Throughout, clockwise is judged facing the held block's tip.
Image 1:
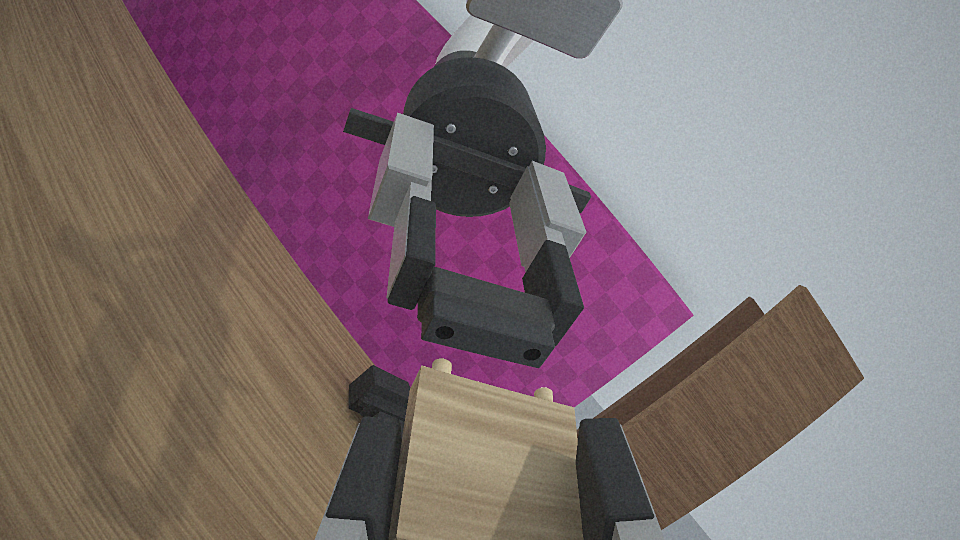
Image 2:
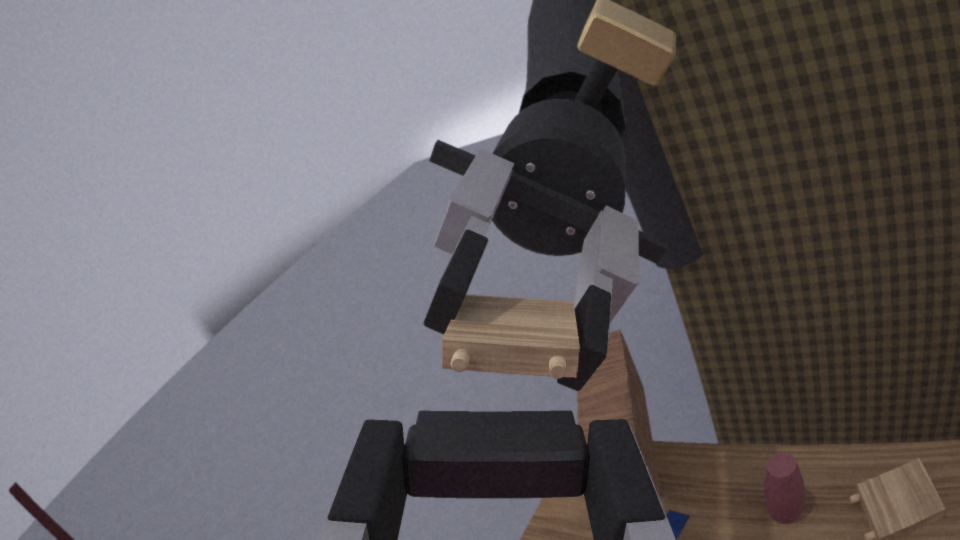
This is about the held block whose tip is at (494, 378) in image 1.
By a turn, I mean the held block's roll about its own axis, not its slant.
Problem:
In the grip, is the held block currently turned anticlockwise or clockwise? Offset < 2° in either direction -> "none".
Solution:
anticlockwise
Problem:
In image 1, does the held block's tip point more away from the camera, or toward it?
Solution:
away
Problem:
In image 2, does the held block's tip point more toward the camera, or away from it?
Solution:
toward
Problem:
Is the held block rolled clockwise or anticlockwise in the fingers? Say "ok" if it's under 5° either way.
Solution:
anticlockwise
